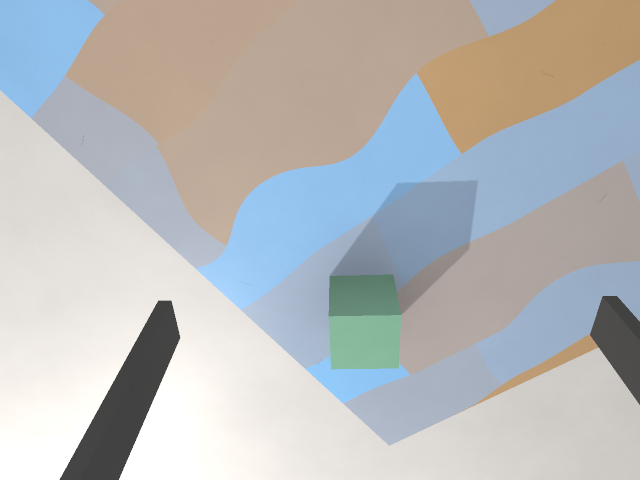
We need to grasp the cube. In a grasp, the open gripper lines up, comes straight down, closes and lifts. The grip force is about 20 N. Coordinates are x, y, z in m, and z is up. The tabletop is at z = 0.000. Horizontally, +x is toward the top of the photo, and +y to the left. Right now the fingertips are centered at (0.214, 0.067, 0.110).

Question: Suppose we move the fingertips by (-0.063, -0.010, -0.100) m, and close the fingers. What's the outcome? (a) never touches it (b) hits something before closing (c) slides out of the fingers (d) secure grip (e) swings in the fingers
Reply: d
